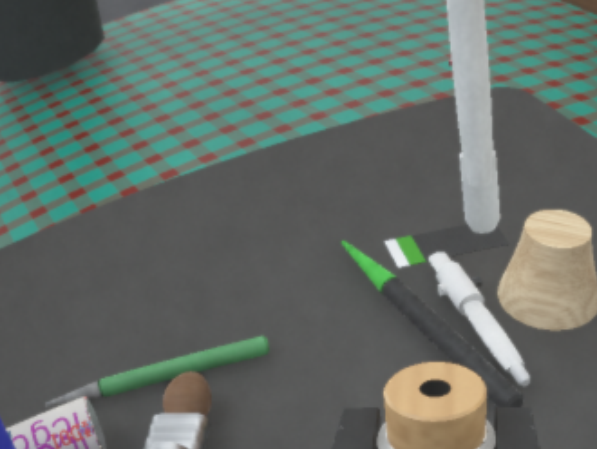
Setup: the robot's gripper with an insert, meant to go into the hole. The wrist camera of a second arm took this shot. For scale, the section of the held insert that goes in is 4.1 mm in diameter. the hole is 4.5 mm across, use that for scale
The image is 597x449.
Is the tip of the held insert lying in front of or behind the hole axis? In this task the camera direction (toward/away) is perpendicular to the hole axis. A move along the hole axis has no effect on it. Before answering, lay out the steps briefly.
Tip at [483, 228], hole at [435, 388]
Gap along the axis ≈ 25.3 mm
Pushed straight in, it lands at [480, 401]
Its miss has a component of 13.1 px toward the viewer
Scale that way ≈ 4.16 px/mm
Offset = 13.1 / 4.16 = 3.1 mm
Answer: in front

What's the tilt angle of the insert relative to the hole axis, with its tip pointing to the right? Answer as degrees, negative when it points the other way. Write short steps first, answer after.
Tip at [483, 228]
20 mm back along its center line: [470, 65]
If it were straight, that would be at [485, 63]
The difference has a component of 15.4 px to the left
At about 9.36 px/mm, that's 15.4 / 9.36 = 1.6 mm
Its rear end leans asin(1.6 / 20) = 5° that way, so its tip points to the right
Answer: 5

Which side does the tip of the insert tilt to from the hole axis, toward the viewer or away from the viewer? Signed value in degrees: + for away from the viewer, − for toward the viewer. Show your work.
Tip at [483, 228]
20 mm back along its center line: [470, 65]
If it were straight, that would be at [485, 63]
The difference has a component of 1.2 px toward the viewer
At about 1.66 px/mm, that's 1.2 / 1.66 = 0.7 mm
Its rear end leans asin(0.7 / 20) = 2° that way, so its tip points away from the viewer
Answer: 2
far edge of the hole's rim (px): [435, 379]
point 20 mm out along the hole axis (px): [432, 257]
